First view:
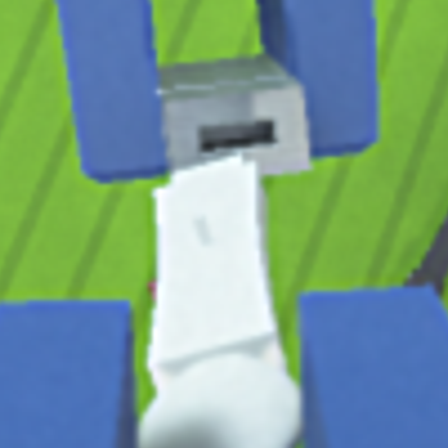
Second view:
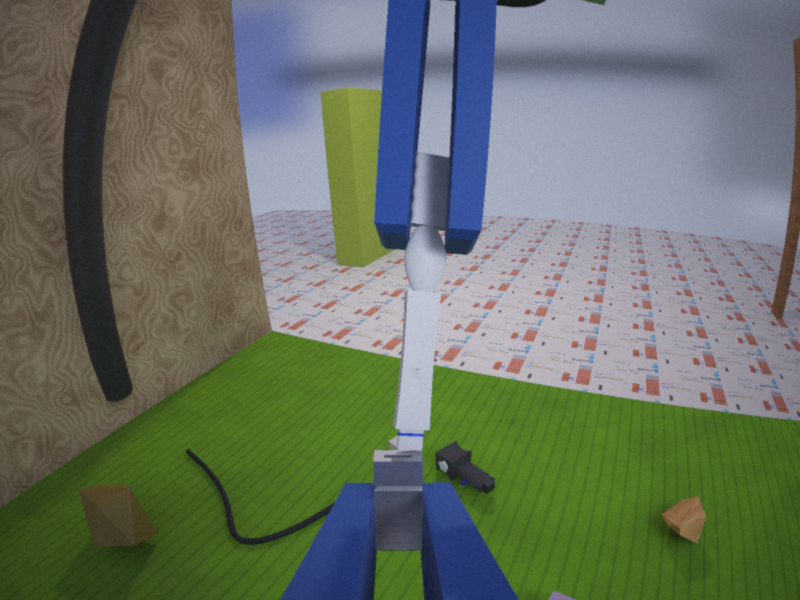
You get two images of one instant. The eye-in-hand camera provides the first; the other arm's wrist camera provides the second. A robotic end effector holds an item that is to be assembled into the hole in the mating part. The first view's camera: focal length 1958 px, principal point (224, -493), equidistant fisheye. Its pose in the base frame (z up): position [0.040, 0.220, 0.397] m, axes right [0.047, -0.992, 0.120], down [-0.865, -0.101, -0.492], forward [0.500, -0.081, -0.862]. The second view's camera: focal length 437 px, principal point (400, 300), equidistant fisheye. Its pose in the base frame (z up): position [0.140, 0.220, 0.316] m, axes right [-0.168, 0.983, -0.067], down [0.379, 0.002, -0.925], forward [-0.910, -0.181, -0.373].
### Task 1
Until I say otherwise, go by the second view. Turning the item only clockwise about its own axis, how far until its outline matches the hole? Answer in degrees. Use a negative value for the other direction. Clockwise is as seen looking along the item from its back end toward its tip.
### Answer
+11
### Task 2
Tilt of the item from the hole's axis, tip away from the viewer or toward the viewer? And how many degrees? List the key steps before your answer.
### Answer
If it were straight, the item would be seen about 68° from end-on
It's seen about 78° from end-on
Its back end leans 78 - 68 = 10° away from the viewer, so its tip points toward the viewer
Answer: Toward, 10°
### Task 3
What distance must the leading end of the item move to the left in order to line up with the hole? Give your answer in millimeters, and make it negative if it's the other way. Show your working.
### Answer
Tip at (409, 449), hole at (398, 455)
Gap along the axis ≈ 0.5 mm
Pushed straight in, it lands at (409, 451)
Its miss has a component of 11.2 px to the right
Scale that way ≈ 4.58 px/mm
Offset = 11.2 / 4.58 = 2.4 mm
Answer: +2.4
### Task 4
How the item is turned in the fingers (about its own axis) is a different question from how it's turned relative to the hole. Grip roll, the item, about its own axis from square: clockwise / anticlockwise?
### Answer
Anticlockwise
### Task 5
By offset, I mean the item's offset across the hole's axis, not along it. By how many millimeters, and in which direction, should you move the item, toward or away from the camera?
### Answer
2.5 mm toward the camera
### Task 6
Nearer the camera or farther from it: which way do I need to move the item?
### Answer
Nearer the camera.
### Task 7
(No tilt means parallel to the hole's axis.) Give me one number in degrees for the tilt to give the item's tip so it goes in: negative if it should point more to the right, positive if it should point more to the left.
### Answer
-5°
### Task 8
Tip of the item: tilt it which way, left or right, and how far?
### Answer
5° to the right
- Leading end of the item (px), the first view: (210, 172)
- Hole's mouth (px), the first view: (238, 136)
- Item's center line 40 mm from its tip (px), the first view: (219, 408)
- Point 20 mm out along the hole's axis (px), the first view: (270, 182)
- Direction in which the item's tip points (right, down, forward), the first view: [-0.02, -0.01, 1.00]
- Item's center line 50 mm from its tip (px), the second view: (427, 228)
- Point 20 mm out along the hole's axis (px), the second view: (397, 365)
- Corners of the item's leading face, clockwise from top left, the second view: (396, 448), (420, 448), (421, 450), (397, 449)
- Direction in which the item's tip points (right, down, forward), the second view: [-0.09, 0.99, -0.13]
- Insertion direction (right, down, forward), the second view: [0.00, 1.00, 0.04]
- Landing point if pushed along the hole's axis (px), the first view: (209, 171)
